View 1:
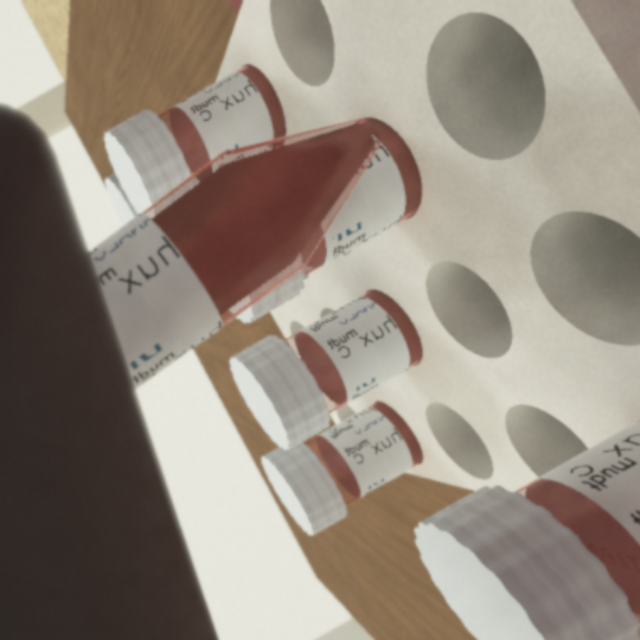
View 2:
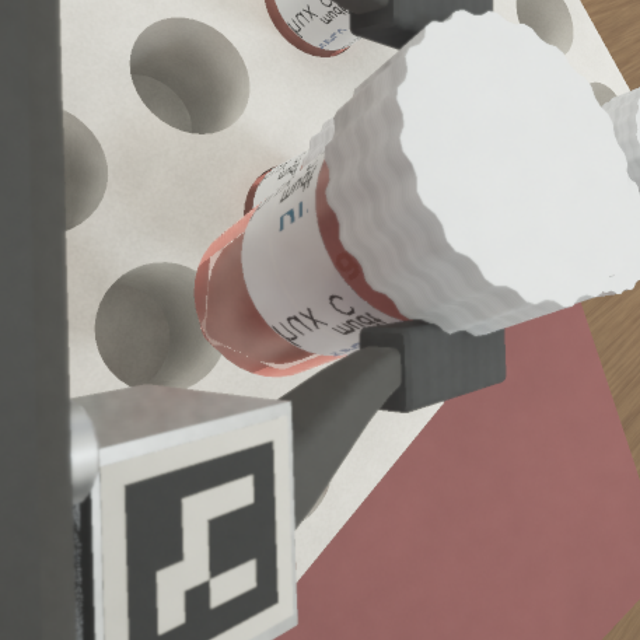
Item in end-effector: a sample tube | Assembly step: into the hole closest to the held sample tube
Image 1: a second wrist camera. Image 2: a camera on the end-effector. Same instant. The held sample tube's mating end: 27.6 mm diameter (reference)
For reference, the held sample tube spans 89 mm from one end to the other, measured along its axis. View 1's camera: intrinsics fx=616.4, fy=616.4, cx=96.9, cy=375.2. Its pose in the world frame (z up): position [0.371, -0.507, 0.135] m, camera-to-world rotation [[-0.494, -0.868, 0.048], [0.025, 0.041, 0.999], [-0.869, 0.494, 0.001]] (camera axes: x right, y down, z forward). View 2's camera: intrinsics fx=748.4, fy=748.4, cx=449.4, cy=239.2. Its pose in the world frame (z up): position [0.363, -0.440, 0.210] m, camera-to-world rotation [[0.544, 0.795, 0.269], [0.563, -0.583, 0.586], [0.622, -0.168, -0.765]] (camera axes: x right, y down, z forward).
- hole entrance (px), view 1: x=480, y=90
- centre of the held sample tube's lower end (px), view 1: x=367, y=133
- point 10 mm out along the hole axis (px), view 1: x=434, y=116
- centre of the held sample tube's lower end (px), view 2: x=218, y=328
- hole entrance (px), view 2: x=165, y=326
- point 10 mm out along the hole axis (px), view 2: x=181, y=323
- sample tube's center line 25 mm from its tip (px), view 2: x=274, y=296
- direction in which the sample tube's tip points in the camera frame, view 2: [-0.61, 0.30, 0.73]
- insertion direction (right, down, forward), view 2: [-0.62, 0.17, 0.76]
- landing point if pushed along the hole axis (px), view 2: x=180, y=335
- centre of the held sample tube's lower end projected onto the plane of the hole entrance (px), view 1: x=466, y=77
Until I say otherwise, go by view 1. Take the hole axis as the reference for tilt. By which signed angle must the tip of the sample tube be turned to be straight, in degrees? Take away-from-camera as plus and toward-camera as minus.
+4.0°
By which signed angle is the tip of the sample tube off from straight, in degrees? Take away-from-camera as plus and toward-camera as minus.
-4.0°
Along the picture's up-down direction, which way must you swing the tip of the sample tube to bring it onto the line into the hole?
Downward
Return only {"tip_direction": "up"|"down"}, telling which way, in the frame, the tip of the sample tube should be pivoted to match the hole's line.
{"tip_direction": "down"}
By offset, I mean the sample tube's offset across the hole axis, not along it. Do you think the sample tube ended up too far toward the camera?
No
